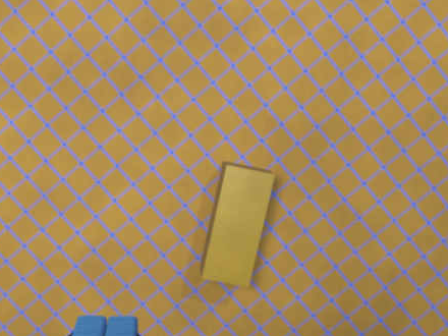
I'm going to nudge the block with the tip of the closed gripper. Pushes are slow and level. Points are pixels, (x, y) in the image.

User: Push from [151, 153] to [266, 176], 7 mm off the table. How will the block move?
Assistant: It slides, and turns clockwise by about 40° (seen from above).
